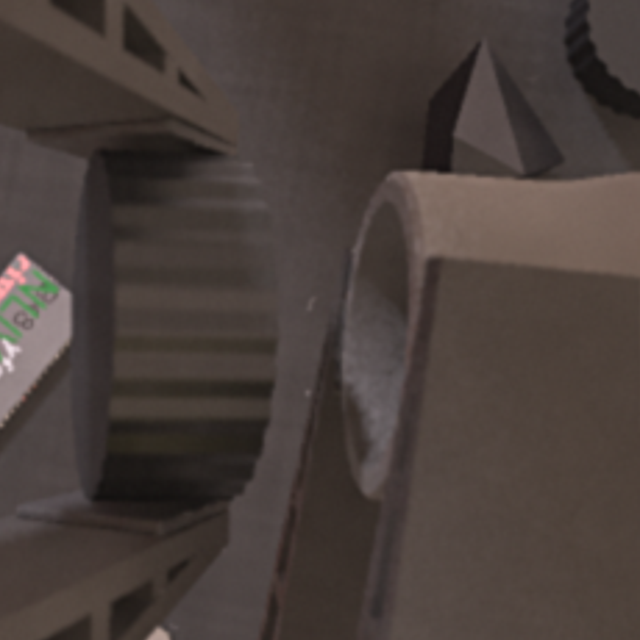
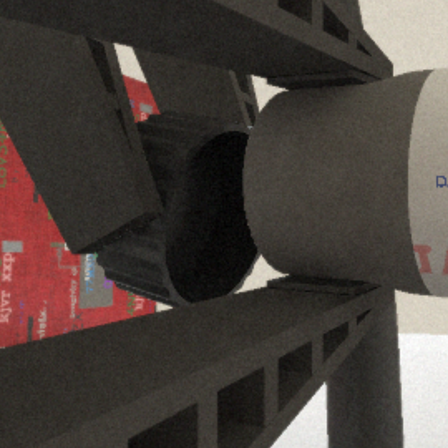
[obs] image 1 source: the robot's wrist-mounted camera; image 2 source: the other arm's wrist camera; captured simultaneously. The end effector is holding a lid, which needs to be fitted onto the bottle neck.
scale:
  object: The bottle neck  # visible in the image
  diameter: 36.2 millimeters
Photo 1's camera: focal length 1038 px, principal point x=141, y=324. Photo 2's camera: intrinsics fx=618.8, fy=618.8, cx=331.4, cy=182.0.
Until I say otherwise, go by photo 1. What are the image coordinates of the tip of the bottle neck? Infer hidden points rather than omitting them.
x=373, y=334
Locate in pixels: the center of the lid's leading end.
x=226, y=328
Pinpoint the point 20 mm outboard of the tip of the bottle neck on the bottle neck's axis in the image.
x=193, y=321
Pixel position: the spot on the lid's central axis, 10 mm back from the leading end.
x=143, y=326
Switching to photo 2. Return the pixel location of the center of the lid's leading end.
x=224, y=218
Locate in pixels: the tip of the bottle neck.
x=292, y=182
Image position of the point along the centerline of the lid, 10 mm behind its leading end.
x=185, y=208
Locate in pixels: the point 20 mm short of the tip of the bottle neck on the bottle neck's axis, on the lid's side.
x=210, y=182
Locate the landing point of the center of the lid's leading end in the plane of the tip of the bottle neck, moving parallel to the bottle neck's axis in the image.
x=290, y=220
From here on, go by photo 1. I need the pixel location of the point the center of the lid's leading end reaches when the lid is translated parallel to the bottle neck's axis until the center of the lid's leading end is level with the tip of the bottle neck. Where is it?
x=359, y=337
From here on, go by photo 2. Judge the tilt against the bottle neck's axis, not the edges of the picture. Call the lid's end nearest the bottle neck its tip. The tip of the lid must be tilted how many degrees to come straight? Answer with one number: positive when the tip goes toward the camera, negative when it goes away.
+2°
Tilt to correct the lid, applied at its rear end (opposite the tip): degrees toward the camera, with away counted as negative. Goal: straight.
-2°
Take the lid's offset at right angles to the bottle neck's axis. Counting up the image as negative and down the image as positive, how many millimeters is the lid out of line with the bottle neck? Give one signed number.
+7.5 mm
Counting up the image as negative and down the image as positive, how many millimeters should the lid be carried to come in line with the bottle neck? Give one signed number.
-7.5 mm
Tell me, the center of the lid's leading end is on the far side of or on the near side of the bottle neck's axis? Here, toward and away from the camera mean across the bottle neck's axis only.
near side
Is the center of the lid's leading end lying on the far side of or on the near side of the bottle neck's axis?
near side
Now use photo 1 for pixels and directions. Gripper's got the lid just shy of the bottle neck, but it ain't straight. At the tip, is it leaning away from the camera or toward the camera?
Away
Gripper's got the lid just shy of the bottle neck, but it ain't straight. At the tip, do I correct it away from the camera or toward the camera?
Toward
